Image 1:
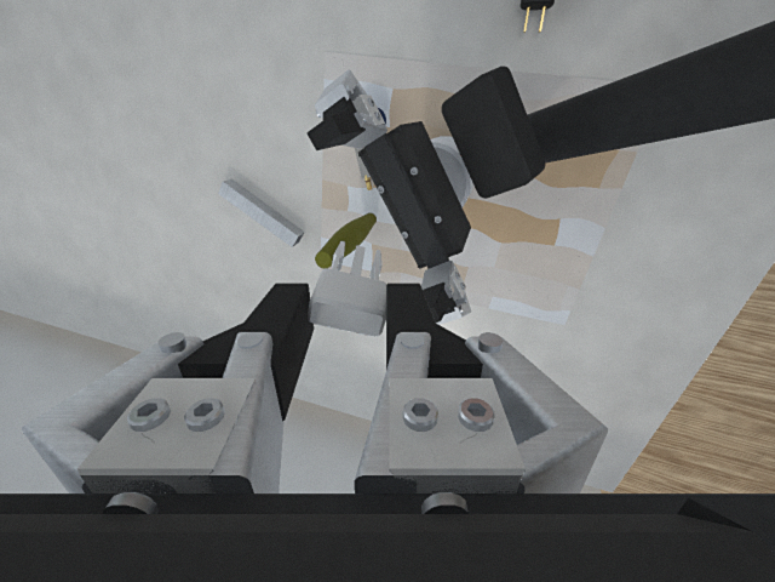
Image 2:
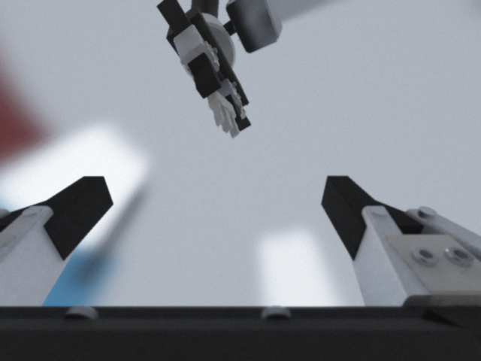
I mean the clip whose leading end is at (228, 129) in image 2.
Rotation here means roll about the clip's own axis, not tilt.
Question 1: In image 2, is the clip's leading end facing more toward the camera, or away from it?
toward
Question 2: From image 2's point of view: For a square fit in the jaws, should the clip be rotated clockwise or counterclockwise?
clockwise
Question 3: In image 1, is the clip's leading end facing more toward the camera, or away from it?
away
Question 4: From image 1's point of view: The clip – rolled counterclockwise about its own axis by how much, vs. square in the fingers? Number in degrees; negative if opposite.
-14
